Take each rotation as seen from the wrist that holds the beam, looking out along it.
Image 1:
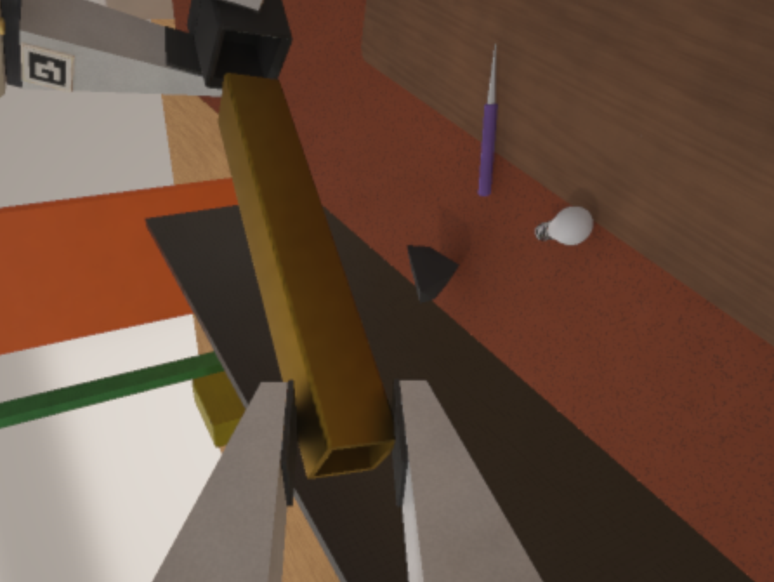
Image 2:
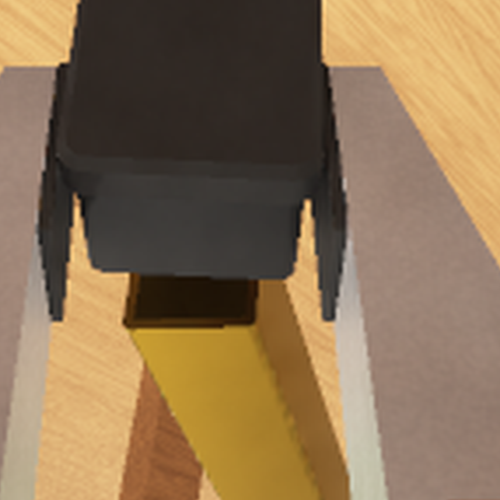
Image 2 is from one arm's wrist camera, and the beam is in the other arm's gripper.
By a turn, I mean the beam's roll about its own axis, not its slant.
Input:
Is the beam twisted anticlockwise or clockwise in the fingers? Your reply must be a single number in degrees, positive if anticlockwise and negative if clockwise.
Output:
-19.1
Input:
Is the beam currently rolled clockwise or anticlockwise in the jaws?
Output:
Clockwise
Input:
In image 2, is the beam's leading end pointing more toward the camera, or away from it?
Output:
Toward
